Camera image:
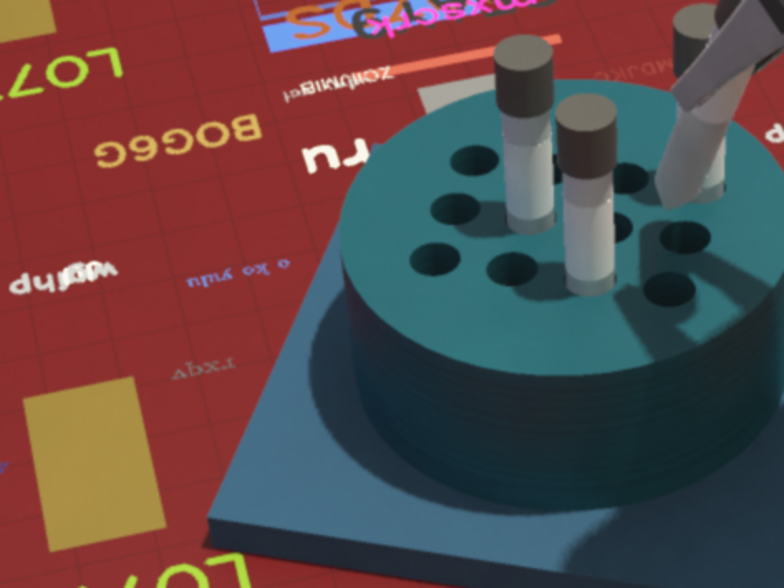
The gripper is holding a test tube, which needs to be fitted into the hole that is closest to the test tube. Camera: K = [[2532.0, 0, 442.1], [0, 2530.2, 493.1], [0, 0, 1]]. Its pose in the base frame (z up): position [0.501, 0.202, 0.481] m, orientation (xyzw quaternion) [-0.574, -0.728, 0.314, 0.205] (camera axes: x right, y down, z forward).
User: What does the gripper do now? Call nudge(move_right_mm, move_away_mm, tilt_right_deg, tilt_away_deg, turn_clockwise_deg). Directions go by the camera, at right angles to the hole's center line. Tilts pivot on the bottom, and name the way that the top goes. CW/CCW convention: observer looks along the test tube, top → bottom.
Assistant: nudge(4.2, -4.5, -12, 18, 0)
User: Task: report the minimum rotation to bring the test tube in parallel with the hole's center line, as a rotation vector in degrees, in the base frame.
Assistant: [16, -15, 0]
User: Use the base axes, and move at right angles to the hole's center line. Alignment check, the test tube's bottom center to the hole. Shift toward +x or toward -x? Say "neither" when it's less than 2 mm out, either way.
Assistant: +x
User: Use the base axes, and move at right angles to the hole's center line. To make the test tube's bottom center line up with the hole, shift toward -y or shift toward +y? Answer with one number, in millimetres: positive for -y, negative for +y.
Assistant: -5
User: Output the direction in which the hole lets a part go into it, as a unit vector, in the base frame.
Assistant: [0.00, 0.00, -1.00]
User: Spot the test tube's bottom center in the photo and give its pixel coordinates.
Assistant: (668, 205)
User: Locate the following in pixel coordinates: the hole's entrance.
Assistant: (685, 237)
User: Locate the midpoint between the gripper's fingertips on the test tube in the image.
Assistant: (713, 81)
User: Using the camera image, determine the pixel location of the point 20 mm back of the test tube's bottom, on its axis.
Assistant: (686, 162)
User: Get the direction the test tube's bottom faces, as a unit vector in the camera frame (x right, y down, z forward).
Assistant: [-0.14, 0.42, 0.90]
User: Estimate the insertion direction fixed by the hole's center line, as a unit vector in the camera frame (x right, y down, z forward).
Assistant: [0.06, 0.69, 0.72]
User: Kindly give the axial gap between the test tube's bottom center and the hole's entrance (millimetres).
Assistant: 7
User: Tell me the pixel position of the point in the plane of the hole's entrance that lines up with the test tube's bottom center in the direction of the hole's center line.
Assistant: (668, 225)
